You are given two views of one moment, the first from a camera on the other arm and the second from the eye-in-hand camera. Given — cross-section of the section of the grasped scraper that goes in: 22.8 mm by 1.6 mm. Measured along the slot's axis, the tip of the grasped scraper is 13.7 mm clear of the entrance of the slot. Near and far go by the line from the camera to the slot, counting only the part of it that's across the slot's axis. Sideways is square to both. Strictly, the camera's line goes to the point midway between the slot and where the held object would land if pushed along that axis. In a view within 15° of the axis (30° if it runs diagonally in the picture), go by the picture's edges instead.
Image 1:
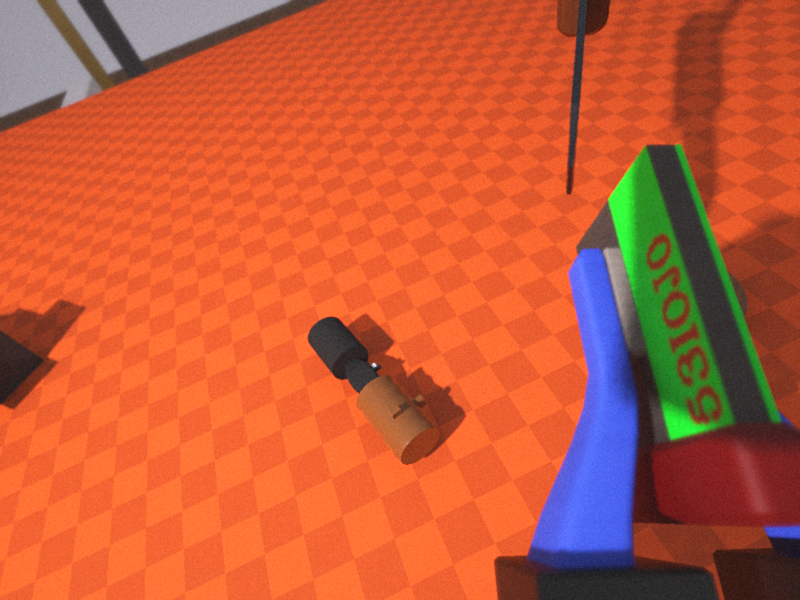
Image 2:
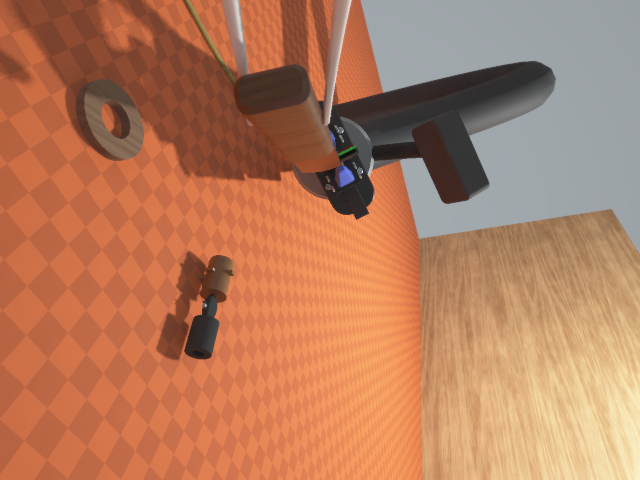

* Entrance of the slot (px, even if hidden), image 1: (620,204)
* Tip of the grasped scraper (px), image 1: (569,181)
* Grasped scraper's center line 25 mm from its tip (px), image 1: (576,91)
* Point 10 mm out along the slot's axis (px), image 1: (606,155)
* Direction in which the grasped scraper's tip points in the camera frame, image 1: [-0.21, 0.88, -0.42]
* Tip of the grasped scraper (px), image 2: (323,170)
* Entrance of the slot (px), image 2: (338,158)
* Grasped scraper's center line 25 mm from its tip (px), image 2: (317,161)
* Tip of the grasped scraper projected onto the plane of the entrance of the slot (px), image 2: (323,169)
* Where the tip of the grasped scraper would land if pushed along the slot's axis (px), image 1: (583,242)

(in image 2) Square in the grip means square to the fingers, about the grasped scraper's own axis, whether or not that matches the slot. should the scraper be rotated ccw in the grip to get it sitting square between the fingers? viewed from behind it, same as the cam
no

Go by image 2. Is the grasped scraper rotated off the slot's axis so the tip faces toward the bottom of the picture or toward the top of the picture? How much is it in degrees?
11.9° down

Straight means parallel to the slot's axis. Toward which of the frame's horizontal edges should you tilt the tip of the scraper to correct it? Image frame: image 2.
Toward the top edge

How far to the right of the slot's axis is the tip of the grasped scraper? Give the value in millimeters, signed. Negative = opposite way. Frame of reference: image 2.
-9.4

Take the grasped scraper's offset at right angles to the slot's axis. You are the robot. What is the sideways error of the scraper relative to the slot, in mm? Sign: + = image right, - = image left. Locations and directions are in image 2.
-9.4 mm

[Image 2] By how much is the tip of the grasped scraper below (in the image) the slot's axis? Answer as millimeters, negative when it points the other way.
6.6

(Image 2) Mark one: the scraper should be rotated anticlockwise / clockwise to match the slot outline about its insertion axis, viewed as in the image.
anticlockwise

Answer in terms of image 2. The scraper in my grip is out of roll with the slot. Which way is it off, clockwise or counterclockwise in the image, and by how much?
Clockwise, by 16.2°.

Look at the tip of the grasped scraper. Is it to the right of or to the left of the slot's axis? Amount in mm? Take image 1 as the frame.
6.9 mm left

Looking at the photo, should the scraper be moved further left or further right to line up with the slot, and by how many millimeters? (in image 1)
Further right, 6.9 mm
